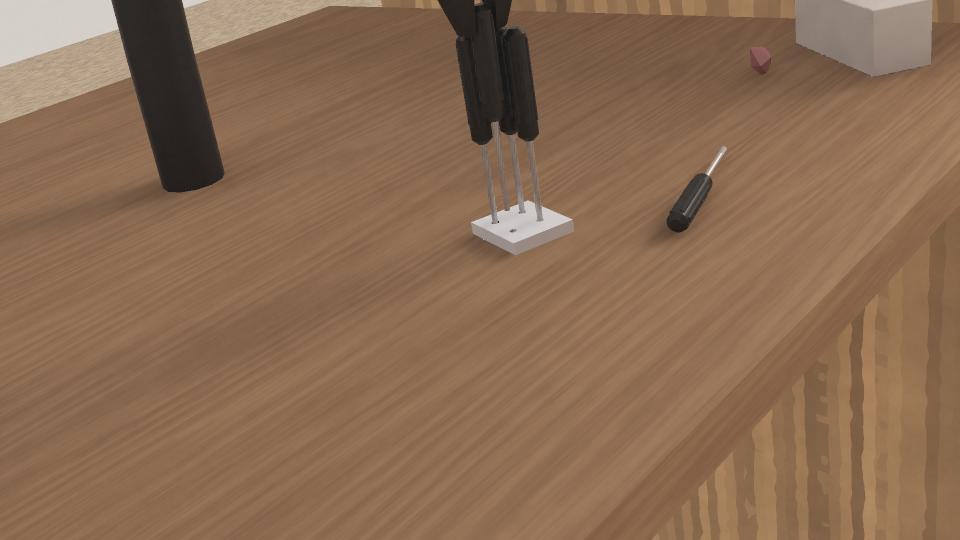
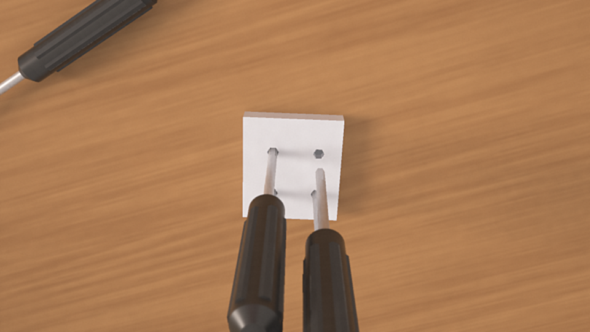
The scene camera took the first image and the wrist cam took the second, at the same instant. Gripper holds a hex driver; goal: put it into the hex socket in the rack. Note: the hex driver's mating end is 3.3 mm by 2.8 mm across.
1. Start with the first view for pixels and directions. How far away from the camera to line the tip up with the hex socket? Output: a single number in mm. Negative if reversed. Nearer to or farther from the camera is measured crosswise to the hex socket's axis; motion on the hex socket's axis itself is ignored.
-2.0
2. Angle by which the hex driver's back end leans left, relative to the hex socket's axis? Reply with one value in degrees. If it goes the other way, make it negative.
-1
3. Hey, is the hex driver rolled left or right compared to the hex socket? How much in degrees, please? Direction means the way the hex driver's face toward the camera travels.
Unclear from this view: somewhere between 7° left and 21° right. I'd look again from closer, or from another side.
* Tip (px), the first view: [507, 210]
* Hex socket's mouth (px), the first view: [512, 230]
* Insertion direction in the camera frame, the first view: [0.15, 0.89, 0.42]
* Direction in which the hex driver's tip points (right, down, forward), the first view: [0.14, 0.90, 0.42]
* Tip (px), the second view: [320, 171]
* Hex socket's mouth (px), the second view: [318, 154]
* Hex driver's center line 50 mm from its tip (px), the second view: [325, 246]
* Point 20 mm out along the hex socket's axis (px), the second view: [321, 176]
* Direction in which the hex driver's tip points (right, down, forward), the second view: [0.01, -0.39, 0.92]
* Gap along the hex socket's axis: 10.5 mm
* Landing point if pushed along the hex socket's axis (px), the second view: [318, 160]
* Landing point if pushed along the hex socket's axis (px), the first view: [510, 229]
